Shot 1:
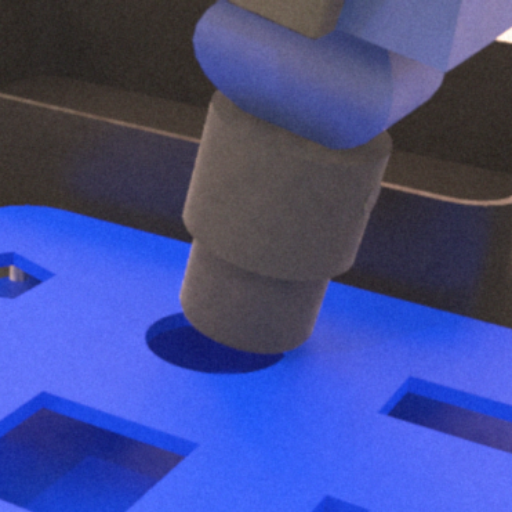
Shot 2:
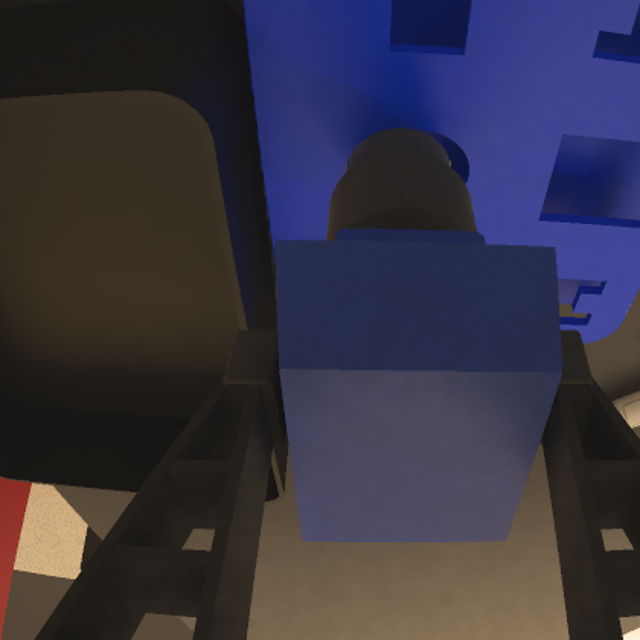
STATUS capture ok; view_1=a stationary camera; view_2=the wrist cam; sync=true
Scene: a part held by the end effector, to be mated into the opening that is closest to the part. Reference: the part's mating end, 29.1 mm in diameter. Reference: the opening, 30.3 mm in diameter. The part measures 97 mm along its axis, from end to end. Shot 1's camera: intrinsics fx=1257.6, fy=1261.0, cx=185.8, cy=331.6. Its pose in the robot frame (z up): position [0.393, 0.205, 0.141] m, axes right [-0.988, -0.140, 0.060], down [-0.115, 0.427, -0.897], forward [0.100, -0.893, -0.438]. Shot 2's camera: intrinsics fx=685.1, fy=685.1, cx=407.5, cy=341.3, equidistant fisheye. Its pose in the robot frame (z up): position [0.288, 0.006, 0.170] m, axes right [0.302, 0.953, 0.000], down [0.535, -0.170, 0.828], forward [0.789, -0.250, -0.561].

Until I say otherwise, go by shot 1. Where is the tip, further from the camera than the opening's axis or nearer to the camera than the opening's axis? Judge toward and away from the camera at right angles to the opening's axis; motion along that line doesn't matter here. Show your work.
Shot 1: tip at [245, 315], opening at [216, 340]
Shot 2: tip at [398, 172], opening at [416, 171]
Let g be the gap along the axis, d the offset away from shot 1's camera, and s the offset to the right in shot 1
s ≈ 5.6 mm
In shot 1 it looks 5.8 mm out along the axis: 0.9 g + 0.44 d - 0.01 s = 5.8
In shot 2 it looks -4.8 mm across the axis (right is positive): -0.94 d - 0.35 s = -4.8
Solving: g = 5.0 mm, d = 3.0 mm
So: further
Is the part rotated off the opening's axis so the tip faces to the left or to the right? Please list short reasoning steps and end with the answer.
Tip at [245, 315]
50 mm back along its center line: [309, 96]
If it were straight, that would be at [266, 81]
The difference has a component of 43.7 px to the right
At about 5.22 px/mm, that's 43.7 / 5.22 = 8.4 mm
Its tail end leans asin(8.4 / 50) = 10° that way, so its tip points to the left
So: left
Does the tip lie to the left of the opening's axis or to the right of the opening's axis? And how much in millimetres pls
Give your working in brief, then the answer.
Tip at [245, 315], opening at [216, 340]
Gap along the axis ≈ 5.0 mm
Pushed straight in, it lands at [243, 336]
Its miss has a component of 26.5 px to the right
Scale that way ≈ 4.73 px/mm
Offset = 26.5 / 4.73 = 5.6 mm
So: 5.6 mm right
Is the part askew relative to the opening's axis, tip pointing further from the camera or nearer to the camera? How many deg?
6 degrees further
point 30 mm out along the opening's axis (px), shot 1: [227, 206]
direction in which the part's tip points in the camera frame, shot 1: [-0.22, 0.82, 0.53]
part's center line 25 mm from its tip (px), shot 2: [401, 224]
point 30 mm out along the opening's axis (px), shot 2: [417, 249]
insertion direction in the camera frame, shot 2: [0.00, -0.83, 0.56]
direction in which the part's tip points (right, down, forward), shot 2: [-0.03, -0.70, 0.71]
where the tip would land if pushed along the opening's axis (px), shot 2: [399, 160]
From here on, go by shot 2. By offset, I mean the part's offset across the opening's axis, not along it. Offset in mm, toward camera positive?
4.1 mm
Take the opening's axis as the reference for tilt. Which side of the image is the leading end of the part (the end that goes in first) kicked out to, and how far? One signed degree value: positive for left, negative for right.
2°
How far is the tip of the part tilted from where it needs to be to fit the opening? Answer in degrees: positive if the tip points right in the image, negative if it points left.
-2°
